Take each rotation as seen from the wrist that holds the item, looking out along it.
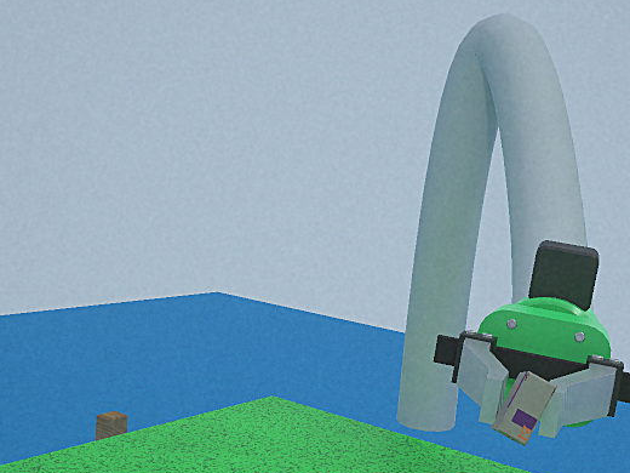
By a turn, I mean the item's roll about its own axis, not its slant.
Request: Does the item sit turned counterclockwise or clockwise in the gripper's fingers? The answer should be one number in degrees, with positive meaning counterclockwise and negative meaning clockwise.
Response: 17

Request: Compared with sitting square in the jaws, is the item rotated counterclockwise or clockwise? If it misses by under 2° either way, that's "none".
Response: counterclockwise
